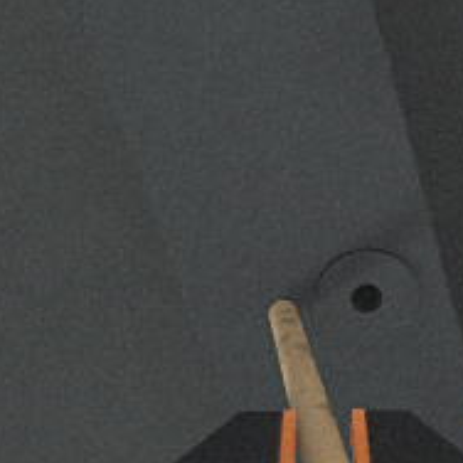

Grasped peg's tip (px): (283, 313)
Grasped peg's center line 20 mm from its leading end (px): (295, 358)
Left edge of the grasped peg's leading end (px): (269, 314)
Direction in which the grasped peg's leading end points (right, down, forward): [-0.14, -0.10, 0.99]
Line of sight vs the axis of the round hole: 28 deg
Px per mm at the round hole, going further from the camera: 5.4
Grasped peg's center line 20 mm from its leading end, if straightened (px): (278, 384)
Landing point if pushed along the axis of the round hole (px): (283, 309)
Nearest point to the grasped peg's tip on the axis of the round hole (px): (367, 303)

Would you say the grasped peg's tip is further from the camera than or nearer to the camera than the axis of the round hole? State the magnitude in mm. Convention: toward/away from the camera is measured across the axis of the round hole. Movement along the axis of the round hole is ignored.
1.1 mm further

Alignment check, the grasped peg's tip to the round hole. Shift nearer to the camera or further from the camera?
Nearer

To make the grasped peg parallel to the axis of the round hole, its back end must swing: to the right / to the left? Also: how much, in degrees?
7 deg left

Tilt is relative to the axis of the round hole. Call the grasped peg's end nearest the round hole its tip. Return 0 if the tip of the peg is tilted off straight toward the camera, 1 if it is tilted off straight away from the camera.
1

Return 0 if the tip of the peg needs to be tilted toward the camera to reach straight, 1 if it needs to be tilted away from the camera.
0
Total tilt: 13 deg
